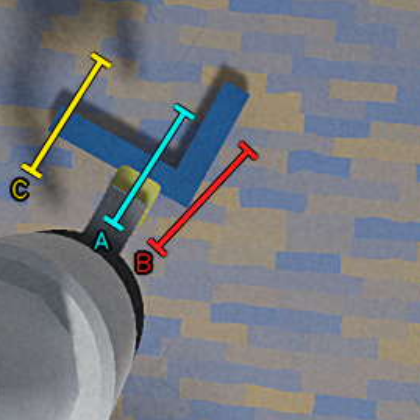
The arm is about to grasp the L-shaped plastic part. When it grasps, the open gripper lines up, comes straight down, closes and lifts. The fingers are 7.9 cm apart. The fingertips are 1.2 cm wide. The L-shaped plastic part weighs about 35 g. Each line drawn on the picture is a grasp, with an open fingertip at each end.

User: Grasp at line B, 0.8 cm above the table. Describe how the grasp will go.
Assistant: A finger catches its edge, and pushes it aside.
